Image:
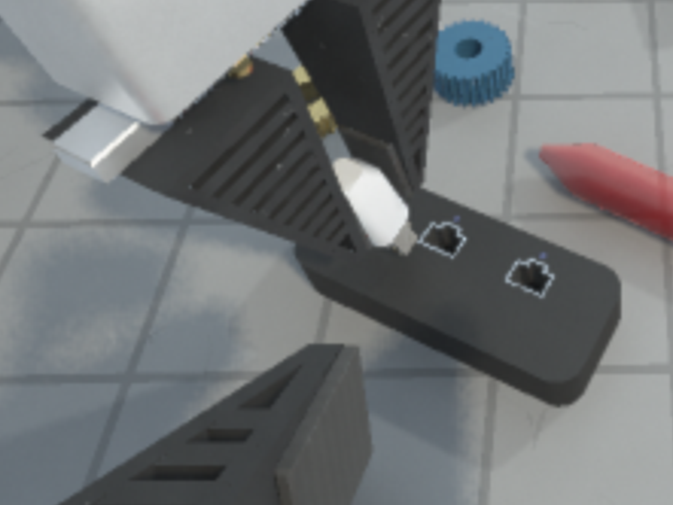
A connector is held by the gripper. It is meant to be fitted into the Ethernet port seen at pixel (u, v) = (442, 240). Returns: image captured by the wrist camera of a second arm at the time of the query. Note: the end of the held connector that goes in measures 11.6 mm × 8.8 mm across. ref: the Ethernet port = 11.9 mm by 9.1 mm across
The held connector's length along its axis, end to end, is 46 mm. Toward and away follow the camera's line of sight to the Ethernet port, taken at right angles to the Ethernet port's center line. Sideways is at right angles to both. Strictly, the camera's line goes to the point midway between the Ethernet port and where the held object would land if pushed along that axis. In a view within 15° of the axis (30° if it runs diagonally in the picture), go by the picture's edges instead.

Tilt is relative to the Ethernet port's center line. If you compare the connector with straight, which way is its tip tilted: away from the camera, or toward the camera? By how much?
Away from the camera, 7.4 degrees

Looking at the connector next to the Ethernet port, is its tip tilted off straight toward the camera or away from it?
Its tip is tilted off away from the camera.

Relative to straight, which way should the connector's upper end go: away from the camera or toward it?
Its upper end should go away from the camera.

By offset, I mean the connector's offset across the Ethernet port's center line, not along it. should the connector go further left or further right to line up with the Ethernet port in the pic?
further right

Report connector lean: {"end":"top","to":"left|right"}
{"end":"top","to":"left"}

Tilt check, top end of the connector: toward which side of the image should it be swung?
Right

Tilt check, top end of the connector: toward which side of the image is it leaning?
Left
